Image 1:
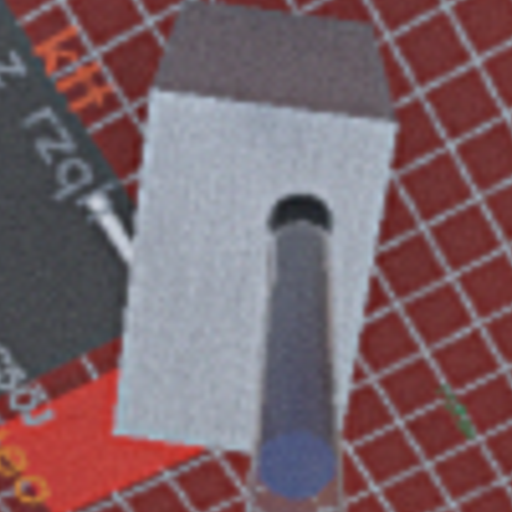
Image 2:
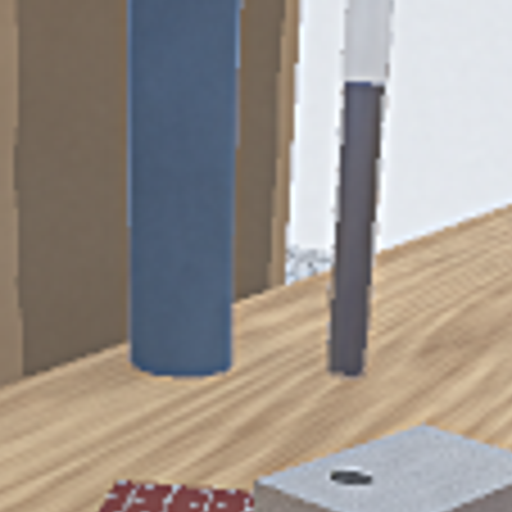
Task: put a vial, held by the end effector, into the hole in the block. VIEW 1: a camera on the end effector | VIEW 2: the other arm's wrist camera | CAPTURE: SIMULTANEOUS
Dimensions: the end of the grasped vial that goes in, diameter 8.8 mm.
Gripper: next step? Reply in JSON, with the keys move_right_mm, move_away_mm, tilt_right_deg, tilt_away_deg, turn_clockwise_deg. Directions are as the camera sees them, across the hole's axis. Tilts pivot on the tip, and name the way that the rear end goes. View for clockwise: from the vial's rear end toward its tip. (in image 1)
{"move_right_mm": 0.1, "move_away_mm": 6.4, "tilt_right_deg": 1, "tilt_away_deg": 2, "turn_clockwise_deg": 0}
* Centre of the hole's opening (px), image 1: (300, 223)
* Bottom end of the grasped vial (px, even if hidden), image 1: (300, 248)
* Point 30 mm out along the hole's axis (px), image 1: (301, 309)
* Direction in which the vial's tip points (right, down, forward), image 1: [0.04, -0.22, 0.97]
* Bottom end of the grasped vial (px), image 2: (345, 373)
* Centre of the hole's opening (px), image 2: (352, 476)
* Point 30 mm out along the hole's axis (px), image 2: (363, 342)
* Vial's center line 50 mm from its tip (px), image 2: (362, 122)
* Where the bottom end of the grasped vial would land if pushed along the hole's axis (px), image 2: (337, 484)
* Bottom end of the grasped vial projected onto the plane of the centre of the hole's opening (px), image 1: (299, 184)

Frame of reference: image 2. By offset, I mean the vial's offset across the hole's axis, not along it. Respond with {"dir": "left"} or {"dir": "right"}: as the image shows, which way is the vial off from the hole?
{"dir": "left"}

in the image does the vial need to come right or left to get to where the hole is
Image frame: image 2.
right
